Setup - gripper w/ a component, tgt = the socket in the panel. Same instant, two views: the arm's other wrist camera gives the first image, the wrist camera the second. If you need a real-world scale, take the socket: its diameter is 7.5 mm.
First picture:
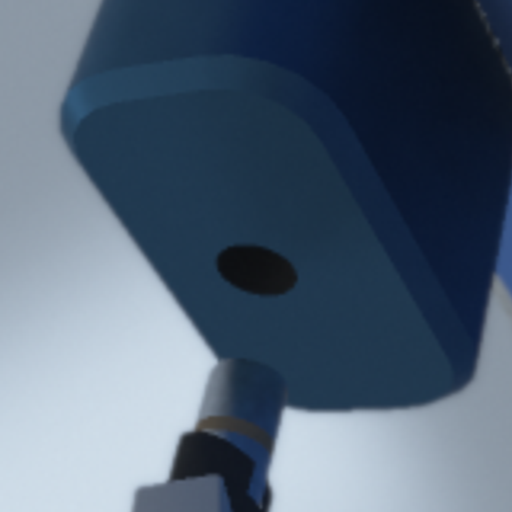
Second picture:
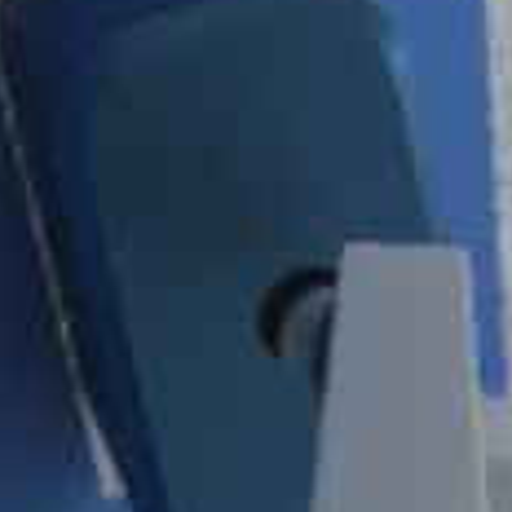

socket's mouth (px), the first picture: [256, 270]
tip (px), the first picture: [249, 380]
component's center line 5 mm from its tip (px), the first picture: [236, 429]
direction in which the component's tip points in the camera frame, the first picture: [0.27, -0.77, 0.58]
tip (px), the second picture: [331, 334]
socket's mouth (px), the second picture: [309, 317]
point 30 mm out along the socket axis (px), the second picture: [435, 503]
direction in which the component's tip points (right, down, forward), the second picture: [-0.20, -0.15, 0.97]
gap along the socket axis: 9.9 mm
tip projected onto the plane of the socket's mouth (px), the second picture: [294, 281]
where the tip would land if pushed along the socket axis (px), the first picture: [273, 290]
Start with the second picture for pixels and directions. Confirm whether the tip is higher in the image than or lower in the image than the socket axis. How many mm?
higher, 2.7 mm
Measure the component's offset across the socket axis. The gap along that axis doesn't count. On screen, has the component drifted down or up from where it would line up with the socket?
Up
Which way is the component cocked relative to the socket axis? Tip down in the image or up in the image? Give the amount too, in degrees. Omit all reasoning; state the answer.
down, 2°
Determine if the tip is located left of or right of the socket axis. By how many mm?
left, 1.1 mm
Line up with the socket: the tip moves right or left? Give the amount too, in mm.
right, 1.1 mm
